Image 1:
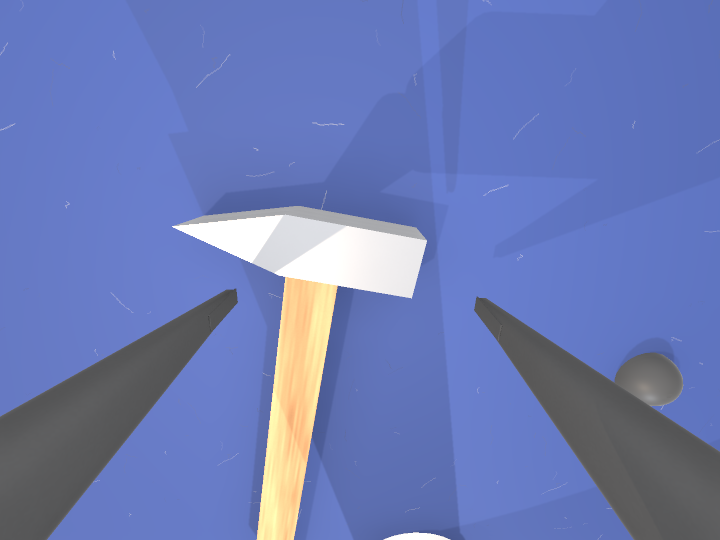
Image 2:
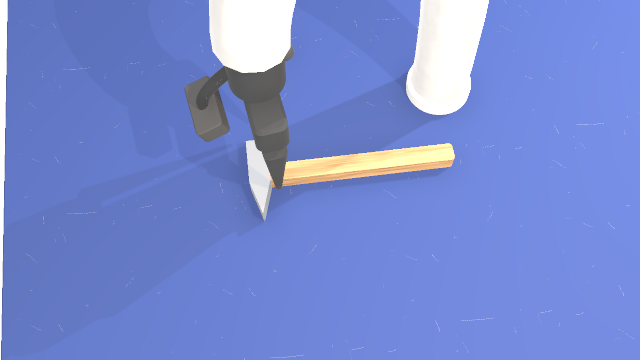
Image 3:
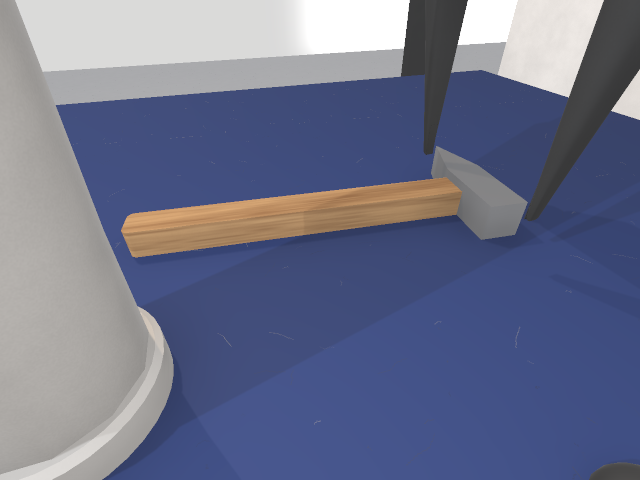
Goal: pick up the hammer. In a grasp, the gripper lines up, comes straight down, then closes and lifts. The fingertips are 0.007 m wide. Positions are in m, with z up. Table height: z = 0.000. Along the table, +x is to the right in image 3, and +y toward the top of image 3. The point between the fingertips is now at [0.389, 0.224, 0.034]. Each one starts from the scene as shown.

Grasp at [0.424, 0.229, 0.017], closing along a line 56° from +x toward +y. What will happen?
It slips out as the fingers close.

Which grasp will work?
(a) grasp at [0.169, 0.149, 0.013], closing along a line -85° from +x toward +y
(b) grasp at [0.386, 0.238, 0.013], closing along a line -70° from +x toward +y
(b)
